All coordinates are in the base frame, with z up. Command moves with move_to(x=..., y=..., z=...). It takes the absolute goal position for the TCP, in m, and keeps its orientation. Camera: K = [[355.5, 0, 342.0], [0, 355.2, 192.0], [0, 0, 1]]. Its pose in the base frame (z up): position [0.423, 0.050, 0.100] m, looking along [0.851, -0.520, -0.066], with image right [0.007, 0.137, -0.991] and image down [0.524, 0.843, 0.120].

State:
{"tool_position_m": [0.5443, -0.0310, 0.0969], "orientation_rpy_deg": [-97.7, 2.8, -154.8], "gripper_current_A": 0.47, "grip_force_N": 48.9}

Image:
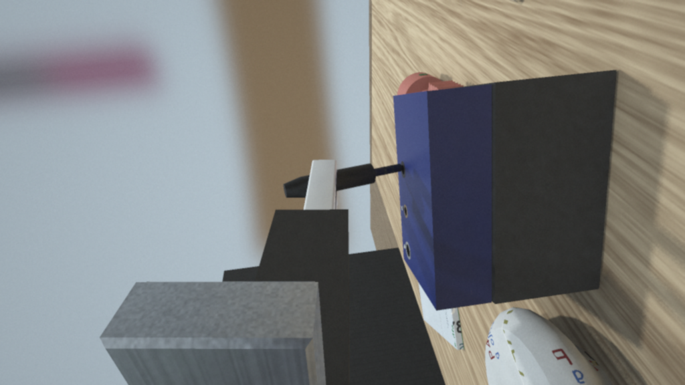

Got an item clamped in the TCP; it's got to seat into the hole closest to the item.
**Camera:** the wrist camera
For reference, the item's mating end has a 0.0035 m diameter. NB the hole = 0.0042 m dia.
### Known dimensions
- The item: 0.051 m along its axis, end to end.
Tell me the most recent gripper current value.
0.47 A
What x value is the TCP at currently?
0.5443 m
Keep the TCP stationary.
move_to(x=0.5443, y=-0.0310, z=0.0969)
